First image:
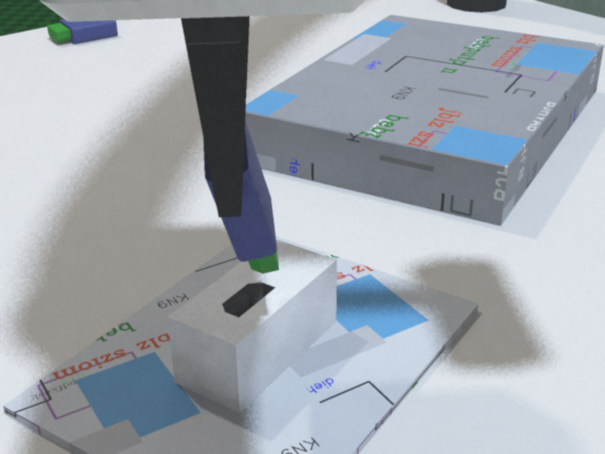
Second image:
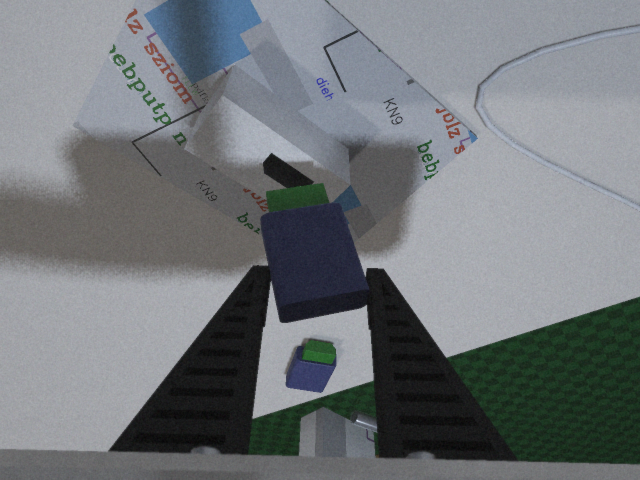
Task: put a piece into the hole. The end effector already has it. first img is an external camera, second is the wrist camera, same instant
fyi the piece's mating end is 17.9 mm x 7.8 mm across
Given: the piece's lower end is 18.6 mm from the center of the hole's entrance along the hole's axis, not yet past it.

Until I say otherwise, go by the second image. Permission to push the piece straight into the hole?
Not yet. Tilt the piece's back end 16 degrees left and 12 degrees toward the camera, pivoting on its tip. Turn it 38 degrees clockwise, as seen from its back end. Move the piece 4 mm left and 6 mm away from the camera. Then slide it straight in.
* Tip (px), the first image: (263, 250)
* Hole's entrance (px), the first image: (246, 297)
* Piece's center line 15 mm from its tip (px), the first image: (249, 213)
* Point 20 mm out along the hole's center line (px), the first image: (243, 239)
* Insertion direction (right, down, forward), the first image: [0.01, 0.87, 0.50]
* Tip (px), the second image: (294, 194)
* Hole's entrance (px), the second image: (286, 175)
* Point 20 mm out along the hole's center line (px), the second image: (281, 211)
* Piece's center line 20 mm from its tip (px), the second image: (308, 246)
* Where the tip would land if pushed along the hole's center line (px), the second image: (297, 162)
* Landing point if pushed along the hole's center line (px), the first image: (265, 304)

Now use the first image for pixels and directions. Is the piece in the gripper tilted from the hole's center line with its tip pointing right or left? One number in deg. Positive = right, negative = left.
13
